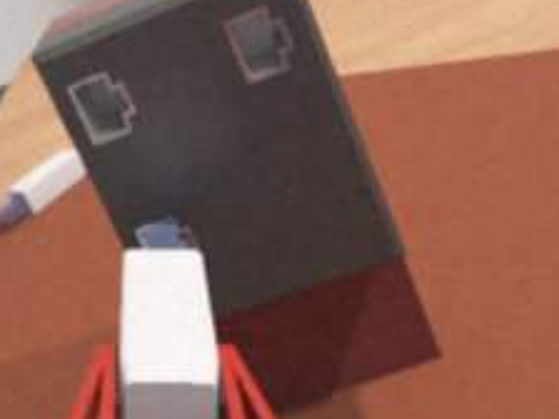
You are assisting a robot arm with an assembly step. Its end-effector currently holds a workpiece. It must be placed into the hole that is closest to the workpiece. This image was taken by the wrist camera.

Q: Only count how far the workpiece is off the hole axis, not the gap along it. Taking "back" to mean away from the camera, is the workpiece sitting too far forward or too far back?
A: too far forward
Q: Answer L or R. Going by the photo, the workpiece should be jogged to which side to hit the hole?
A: R
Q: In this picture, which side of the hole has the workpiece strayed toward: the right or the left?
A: It has strayed toward the left.
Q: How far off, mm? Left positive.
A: 1.4 mm
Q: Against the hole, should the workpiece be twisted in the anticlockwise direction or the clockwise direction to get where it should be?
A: anticlockwise
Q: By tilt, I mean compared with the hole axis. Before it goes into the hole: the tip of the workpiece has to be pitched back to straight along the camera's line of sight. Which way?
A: Toward the lens
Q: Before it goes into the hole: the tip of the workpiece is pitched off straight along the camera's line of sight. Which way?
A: Away from the lens
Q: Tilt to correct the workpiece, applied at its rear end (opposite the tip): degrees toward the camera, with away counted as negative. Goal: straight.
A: -3°
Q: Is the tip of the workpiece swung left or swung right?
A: It's swung left.
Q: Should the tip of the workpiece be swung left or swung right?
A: It should be swung right.
